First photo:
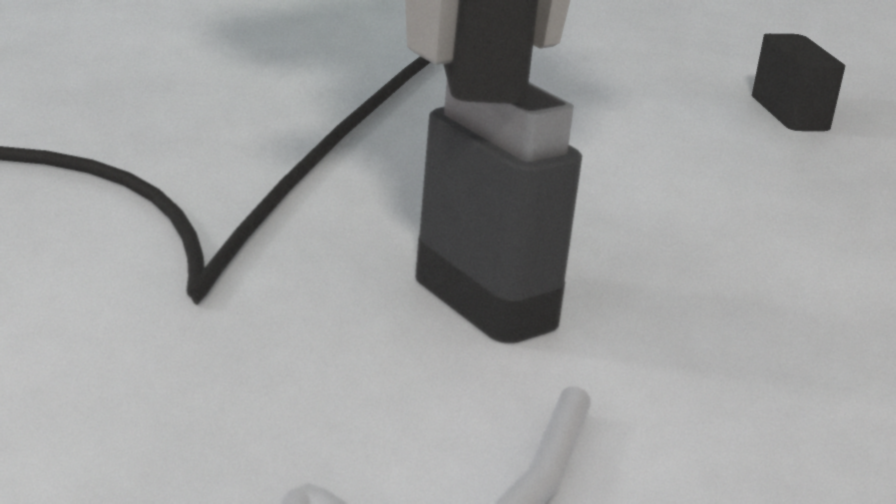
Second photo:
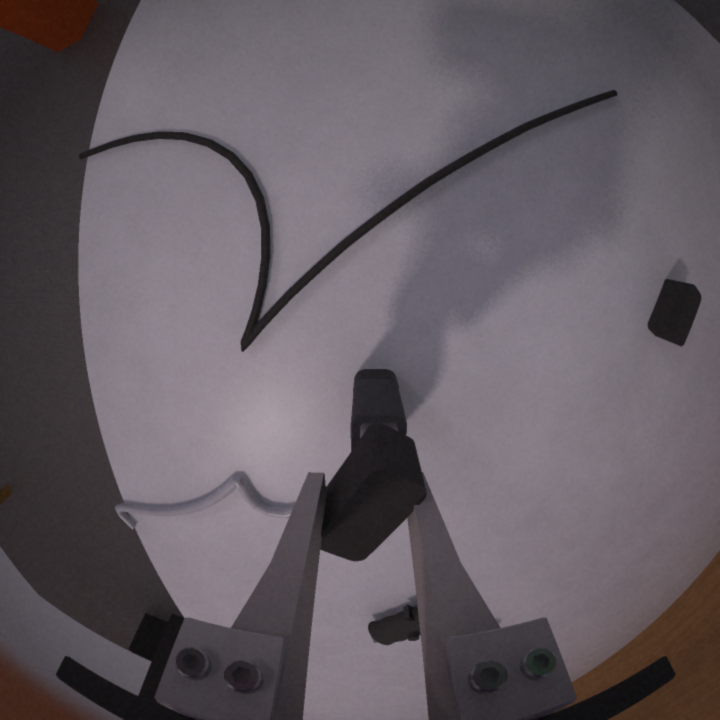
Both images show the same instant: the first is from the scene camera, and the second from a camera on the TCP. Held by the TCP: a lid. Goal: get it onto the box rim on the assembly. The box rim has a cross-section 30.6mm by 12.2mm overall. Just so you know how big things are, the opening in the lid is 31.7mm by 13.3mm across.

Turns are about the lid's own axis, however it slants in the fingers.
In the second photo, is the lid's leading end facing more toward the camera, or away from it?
away
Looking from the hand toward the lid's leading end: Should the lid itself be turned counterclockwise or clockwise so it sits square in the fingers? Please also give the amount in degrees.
counterclockwise, 31°
